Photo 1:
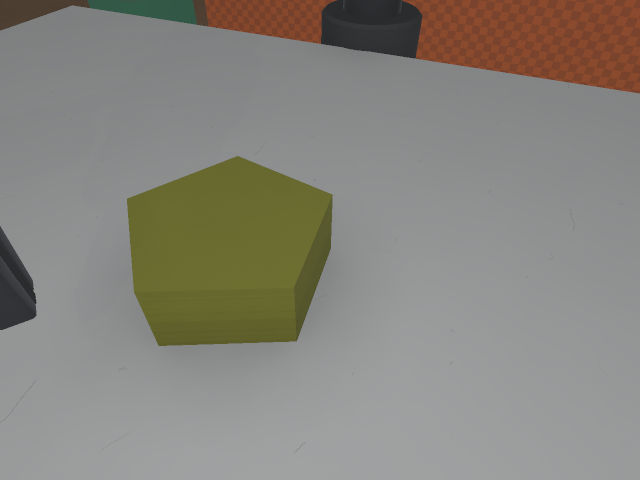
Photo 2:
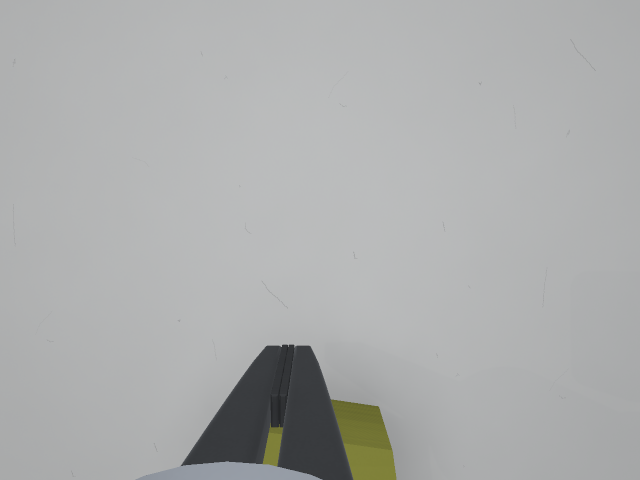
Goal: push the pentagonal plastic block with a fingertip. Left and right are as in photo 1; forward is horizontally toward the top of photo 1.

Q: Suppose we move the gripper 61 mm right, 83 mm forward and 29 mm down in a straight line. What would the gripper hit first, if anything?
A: The pentagonal plastic block
